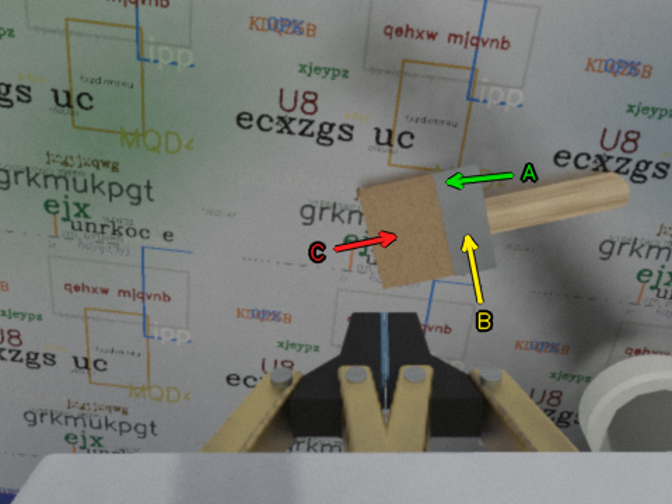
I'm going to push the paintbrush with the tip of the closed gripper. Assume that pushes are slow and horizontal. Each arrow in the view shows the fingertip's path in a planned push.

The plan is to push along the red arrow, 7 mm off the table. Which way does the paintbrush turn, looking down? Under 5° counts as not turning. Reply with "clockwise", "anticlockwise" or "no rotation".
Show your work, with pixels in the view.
The push goes from [336, 249] to [393, 237].
In the view, it goes mostly right.
The center of mass is at [467, 220].
The push's line passes through the center of mass.
Pushing right, through the center of mass, slides it with almost no turn.
Answer: no rotation
